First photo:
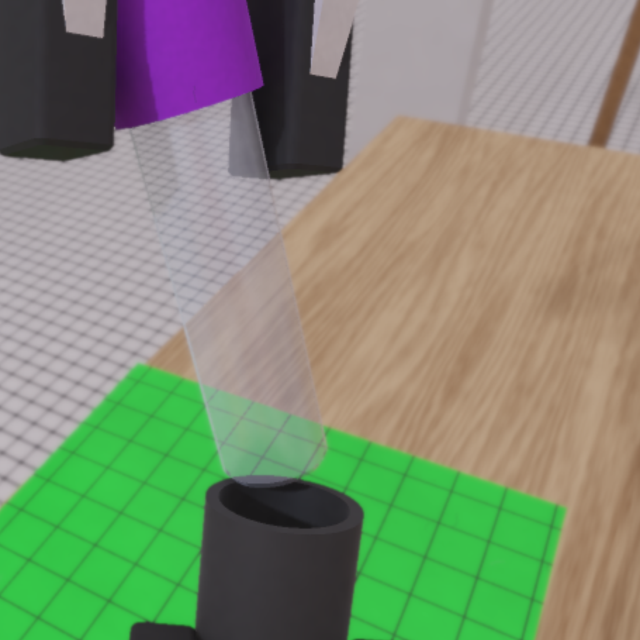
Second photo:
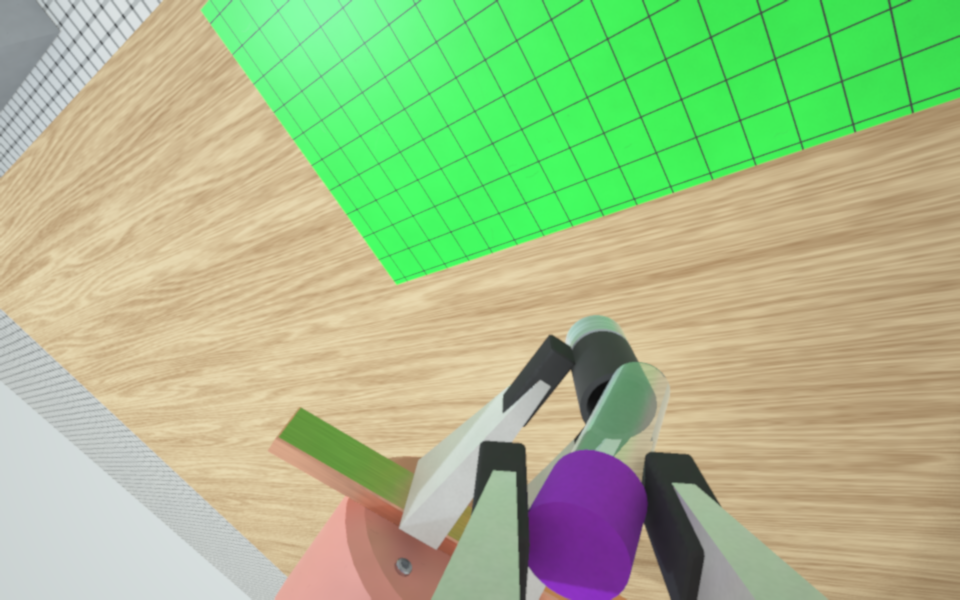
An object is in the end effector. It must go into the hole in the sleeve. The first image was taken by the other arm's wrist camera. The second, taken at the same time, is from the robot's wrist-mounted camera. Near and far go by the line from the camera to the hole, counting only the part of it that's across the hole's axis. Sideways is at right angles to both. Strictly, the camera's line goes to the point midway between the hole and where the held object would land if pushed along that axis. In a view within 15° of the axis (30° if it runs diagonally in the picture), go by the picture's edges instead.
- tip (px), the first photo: (275, 461)
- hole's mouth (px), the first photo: (283, 501)
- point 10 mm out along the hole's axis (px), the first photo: (292, 418)
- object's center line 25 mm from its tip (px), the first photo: (228, 271)
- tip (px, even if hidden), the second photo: (640, 387)
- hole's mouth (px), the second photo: (618, 406)
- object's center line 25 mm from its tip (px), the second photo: (618, 439)
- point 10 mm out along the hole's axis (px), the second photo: (626, 429)
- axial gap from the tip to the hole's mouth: 2 mm
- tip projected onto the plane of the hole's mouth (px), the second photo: (638, 382)
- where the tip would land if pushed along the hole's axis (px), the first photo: (273, 478)

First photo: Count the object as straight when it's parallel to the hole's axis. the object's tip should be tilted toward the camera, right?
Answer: yes

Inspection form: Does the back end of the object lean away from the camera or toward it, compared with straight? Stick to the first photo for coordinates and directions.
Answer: The back end leans 14° toward the camera.

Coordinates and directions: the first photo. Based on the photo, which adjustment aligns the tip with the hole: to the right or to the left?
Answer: right

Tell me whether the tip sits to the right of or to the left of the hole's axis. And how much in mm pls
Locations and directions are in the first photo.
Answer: left, 1 mm

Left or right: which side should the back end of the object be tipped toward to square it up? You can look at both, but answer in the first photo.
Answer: Right

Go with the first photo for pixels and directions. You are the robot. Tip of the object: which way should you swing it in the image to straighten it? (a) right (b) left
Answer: b

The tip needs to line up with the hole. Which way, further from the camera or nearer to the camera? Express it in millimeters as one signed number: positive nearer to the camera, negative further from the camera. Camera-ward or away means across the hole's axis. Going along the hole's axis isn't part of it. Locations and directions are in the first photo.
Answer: +8

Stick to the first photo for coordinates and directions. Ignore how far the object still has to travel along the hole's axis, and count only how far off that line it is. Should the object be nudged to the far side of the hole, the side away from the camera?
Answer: No
